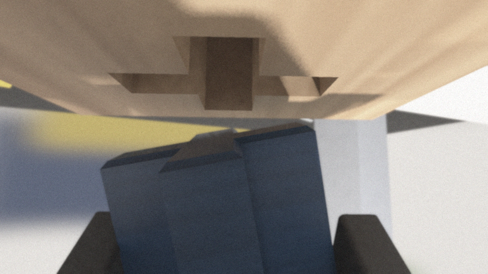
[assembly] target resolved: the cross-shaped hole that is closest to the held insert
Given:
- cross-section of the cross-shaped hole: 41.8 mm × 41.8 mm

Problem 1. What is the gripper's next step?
Swing the held insert's tail end 12° to the left and 15° nearer to the camera, pivoting on its leading end. Move the held insert 3 mm to the right and 4 mm nearer to the camera. Then guide it straight in.
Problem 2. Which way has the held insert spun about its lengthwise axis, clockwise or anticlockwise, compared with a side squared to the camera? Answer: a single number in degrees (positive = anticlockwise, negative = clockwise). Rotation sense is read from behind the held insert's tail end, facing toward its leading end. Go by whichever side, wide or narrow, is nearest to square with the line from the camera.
5
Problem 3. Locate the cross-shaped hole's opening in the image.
(225, 85)
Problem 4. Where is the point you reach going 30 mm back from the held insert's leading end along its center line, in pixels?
(234, 272)
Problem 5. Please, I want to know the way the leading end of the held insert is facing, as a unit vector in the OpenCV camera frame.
[-0.17, -0.98, -0.12]
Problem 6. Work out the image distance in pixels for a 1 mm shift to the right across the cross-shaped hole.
5.0
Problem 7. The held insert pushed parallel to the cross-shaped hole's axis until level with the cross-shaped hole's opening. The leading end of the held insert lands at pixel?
(210, 91)
